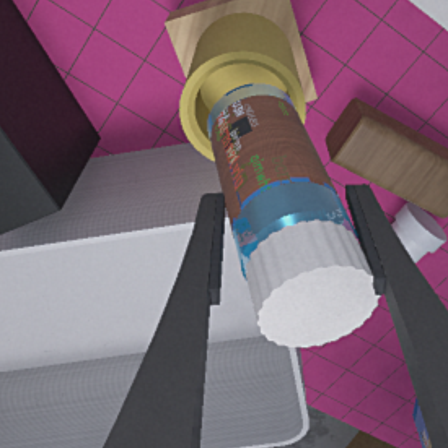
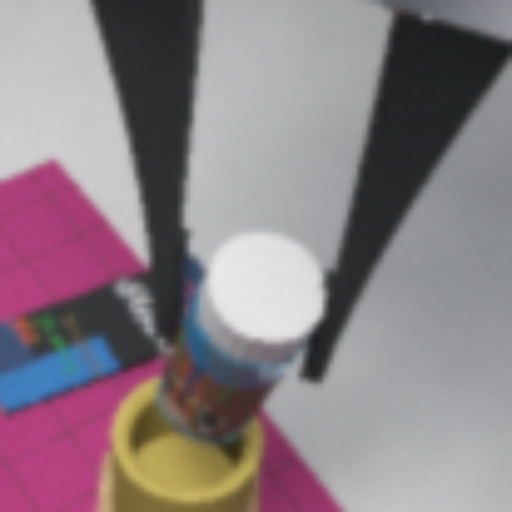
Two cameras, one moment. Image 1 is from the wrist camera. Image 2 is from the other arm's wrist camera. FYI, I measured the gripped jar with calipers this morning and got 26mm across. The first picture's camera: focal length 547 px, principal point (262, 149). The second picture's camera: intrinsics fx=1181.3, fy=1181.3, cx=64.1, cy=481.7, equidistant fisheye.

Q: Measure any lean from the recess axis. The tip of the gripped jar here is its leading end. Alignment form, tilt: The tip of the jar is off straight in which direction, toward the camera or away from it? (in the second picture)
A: The tip is off straight by 12.7° away from the camera.
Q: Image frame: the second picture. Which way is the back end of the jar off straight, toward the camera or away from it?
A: Toward the camera, by 12.7°.
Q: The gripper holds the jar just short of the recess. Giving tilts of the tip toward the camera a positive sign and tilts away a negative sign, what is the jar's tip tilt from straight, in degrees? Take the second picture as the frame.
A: -12.7°
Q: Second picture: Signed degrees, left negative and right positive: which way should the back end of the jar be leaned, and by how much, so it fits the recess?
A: -7.9°
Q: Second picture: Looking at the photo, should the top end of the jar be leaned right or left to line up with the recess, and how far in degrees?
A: Left, 7.9°
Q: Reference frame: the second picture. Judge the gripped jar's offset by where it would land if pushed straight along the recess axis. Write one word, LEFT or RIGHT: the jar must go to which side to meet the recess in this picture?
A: LEFT
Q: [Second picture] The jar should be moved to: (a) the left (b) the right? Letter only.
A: a
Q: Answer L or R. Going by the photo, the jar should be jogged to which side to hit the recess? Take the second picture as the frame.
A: L
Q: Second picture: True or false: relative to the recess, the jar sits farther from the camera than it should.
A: True
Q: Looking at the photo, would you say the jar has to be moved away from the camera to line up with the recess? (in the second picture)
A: No
